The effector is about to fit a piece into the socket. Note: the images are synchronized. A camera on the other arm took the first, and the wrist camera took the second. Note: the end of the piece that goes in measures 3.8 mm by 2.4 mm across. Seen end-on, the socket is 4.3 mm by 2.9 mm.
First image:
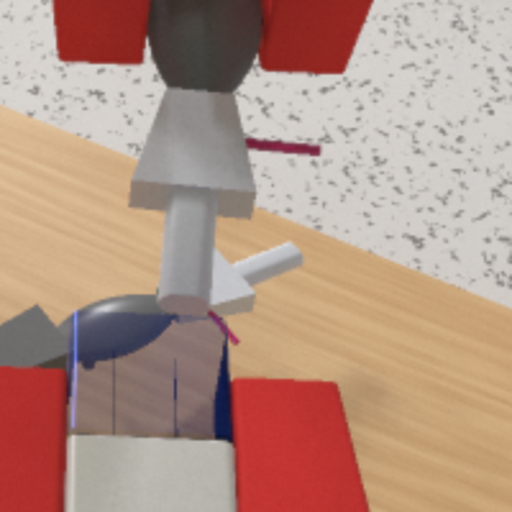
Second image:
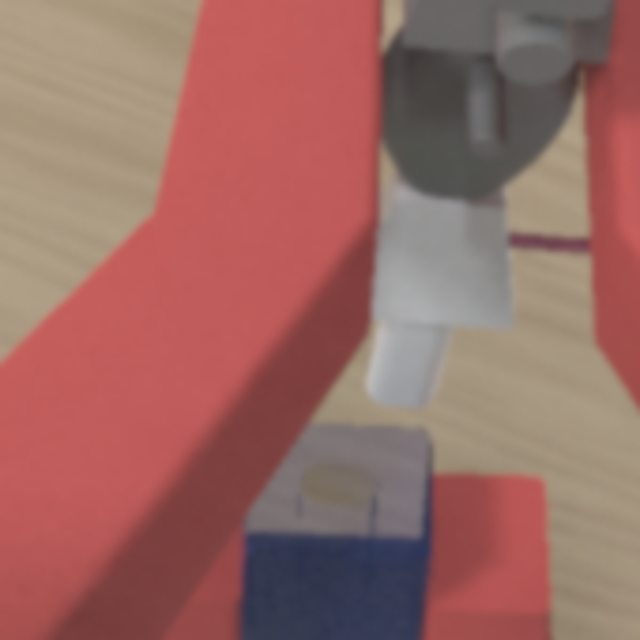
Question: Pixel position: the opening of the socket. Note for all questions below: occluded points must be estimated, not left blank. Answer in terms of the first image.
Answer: (143, 356)
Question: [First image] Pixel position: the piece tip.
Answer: (184, 305)
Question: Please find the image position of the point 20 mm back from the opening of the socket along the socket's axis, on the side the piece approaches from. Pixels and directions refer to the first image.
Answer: (142, 162)
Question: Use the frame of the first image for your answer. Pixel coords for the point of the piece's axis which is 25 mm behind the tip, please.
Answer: (202, 49)
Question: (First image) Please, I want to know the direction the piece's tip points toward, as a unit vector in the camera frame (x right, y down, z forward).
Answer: [-0.10, 0.87, -0.49]
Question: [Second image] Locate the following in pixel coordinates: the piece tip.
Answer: (401, 388)
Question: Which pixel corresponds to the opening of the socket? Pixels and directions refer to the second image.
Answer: (339, 485)
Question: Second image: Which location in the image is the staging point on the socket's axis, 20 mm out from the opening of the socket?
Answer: (354, 251)
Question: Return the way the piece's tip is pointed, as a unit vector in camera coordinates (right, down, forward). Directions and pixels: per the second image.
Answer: [-0.10, 0.59, 0.80]
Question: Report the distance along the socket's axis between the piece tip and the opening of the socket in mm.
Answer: 6.8 mm
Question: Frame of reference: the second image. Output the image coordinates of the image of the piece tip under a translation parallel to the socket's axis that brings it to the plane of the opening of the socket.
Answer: (394, 462)
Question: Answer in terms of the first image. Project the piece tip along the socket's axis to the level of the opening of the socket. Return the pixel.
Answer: (186, 374)
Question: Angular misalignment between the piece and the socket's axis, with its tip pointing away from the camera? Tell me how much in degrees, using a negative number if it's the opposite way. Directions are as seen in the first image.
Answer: +8
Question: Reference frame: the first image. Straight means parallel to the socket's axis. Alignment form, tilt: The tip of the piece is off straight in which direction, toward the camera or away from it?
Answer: The tip is off straight by 8° away from the camera.
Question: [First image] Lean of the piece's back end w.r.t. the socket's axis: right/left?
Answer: Right
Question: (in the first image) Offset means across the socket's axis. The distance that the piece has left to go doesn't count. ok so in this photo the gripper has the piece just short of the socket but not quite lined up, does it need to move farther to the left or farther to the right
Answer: farther to the left
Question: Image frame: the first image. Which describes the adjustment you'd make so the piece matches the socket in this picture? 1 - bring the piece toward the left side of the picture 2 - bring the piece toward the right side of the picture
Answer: 1
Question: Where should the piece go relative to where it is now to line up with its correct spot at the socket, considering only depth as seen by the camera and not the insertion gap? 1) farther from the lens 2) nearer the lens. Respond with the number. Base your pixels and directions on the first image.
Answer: 2
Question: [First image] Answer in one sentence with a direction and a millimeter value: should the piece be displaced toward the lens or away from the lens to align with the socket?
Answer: It should be displaced 2.0 mm toward the lens.
